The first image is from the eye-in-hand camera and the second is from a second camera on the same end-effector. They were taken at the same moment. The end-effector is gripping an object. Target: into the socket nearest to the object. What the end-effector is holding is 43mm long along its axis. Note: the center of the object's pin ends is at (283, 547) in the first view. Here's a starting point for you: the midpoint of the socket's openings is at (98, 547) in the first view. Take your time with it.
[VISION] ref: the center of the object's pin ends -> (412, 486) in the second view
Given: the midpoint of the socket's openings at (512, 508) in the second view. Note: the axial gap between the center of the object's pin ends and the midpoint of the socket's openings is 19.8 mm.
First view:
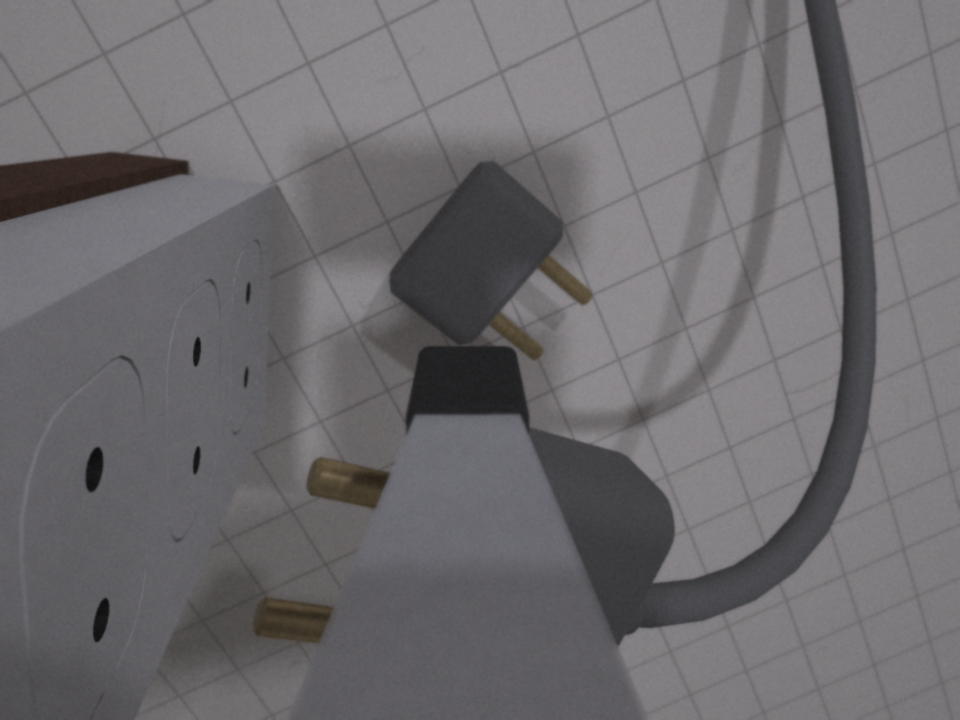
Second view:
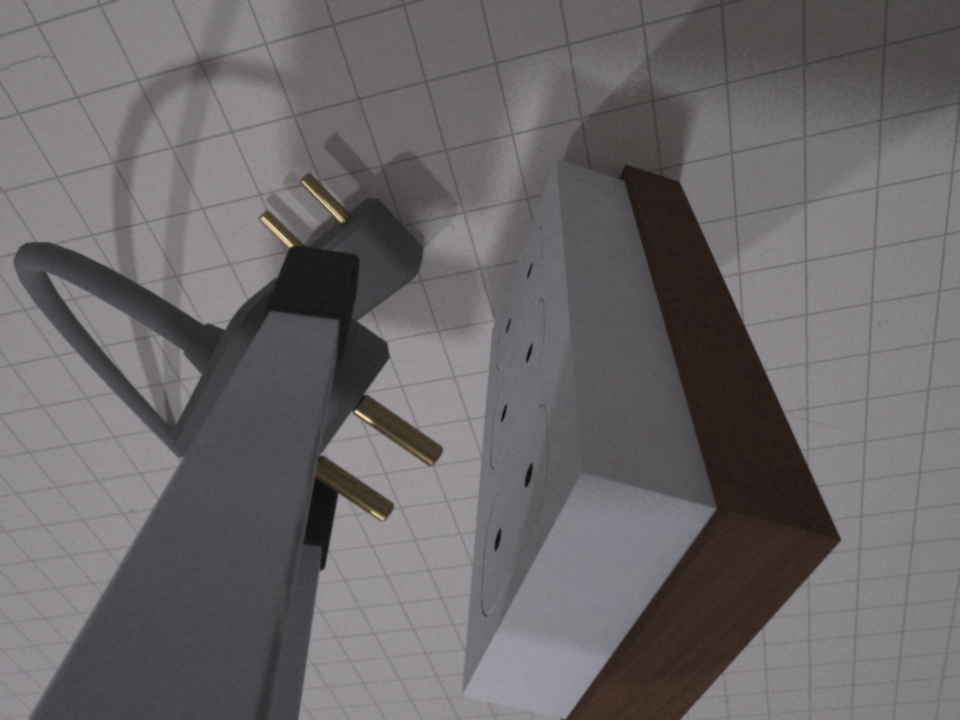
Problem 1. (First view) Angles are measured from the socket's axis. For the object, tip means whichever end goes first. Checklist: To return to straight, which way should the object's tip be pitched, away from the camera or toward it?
The tip should be pitched 18° away from the camera.
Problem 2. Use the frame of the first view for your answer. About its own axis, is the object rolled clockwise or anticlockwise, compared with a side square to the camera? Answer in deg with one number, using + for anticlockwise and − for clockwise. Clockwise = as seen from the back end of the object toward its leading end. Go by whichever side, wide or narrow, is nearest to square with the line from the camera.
33
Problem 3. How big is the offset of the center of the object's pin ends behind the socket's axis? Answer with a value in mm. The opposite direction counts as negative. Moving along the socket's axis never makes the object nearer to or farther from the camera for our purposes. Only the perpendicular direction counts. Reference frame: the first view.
-0.5
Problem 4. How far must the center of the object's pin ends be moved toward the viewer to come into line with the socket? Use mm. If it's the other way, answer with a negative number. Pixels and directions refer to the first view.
-0.5
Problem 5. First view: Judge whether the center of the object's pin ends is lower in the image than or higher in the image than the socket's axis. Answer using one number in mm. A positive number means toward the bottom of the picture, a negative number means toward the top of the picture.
-1.0
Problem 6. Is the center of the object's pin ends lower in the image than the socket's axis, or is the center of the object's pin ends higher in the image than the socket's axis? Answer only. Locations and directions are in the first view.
Higher
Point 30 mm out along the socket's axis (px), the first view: (374, 560)
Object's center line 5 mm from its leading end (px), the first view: (326, 554)
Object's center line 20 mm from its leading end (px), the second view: (326, 427)
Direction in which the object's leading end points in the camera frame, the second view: [0.81, 0.58, 0.10]
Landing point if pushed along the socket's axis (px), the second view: (510, 512)
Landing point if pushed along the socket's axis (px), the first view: (98, 538)
